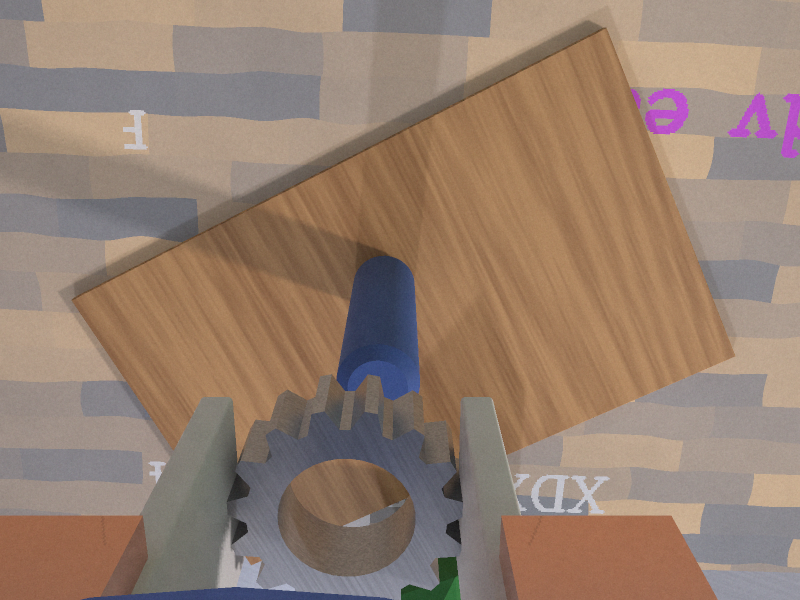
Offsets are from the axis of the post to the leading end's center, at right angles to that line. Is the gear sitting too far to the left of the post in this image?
Yes
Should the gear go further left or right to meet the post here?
right
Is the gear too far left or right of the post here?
left
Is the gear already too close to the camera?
Yes
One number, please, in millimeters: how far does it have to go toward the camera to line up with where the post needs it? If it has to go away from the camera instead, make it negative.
-1 mm
